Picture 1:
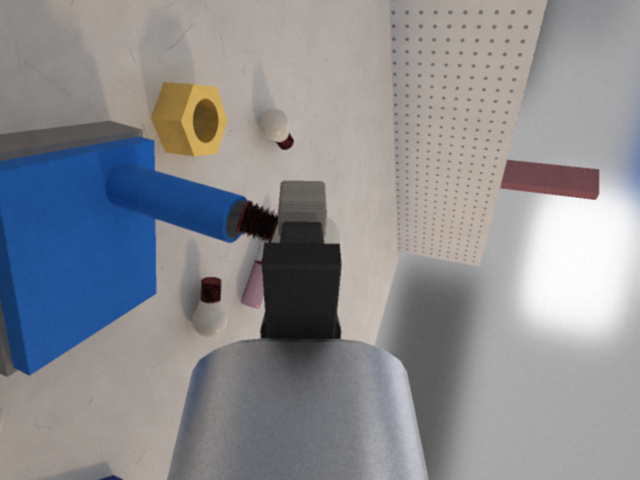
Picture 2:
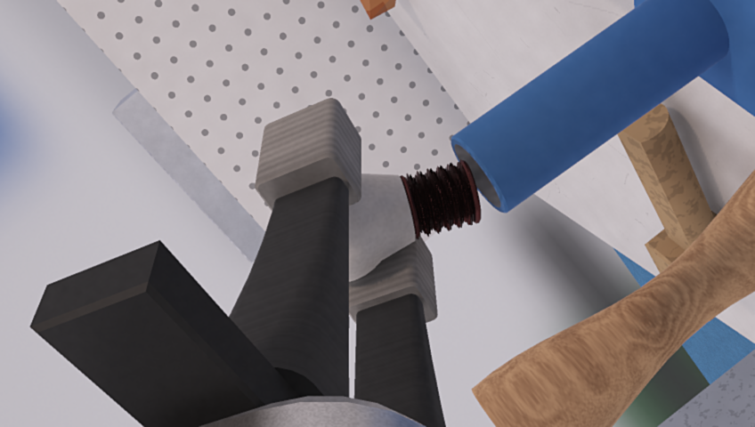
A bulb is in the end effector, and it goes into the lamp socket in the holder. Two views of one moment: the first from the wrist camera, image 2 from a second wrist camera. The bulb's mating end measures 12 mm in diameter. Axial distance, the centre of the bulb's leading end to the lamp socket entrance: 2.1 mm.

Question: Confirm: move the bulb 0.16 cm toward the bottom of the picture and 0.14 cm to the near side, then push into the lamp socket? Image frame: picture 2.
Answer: No. That move goes the wrong way. Swing the bulb's back end 21 degrees toward the bottom of the picture, pivoting on its leading end. Shift the bulb 0.16 cm toward the top of the picture and 0.14 cm to the near side. Then guide it straight in.
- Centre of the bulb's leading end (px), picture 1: (242, 216)
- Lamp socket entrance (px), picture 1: (237, 219)
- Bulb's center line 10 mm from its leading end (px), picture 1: (270, 226)
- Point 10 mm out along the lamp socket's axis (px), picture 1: (263, 227)
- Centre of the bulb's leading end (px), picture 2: (472, 191)
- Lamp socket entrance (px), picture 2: (477, 176)
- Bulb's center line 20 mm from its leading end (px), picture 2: (362, 219)
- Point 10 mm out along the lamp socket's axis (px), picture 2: (431, 208)
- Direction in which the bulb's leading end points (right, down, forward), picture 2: [0.97, -0.24, 0.06]
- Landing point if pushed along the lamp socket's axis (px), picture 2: (481, 184)
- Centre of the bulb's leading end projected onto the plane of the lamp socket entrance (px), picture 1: (236, 214)
